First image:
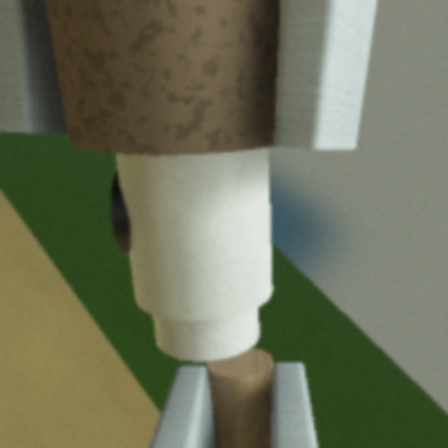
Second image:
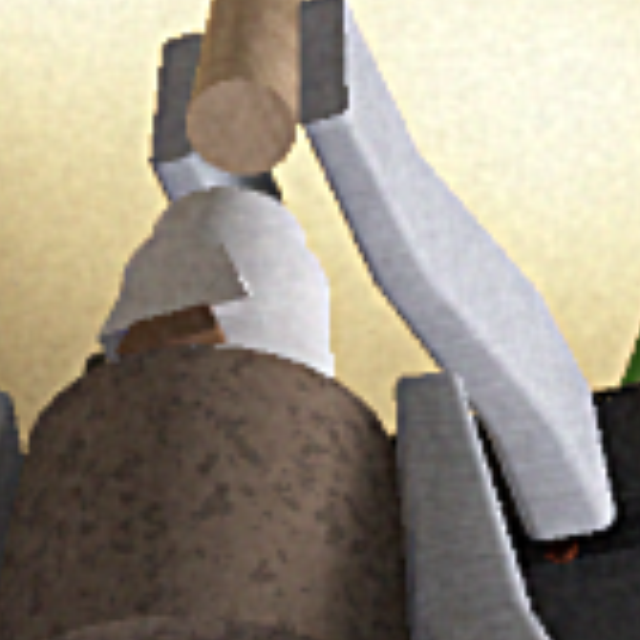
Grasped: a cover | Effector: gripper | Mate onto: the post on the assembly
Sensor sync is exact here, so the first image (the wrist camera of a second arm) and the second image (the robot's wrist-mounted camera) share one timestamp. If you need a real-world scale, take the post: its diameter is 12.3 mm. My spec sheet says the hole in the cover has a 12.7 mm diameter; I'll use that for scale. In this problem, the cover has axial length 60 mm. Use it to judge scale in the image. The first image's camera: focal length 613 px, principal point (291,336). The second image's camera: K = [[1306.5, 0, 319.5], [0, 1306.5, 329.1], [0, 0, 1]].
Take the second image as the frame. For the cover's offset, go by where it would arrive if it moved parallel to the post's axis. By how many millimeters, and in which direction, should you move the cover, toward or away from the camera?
9.6 mm toward the camera

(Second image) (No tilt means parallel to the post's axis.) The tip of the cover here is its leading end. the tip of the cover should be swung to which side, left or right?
right

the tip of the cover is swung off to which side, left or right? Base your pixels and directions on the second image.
left
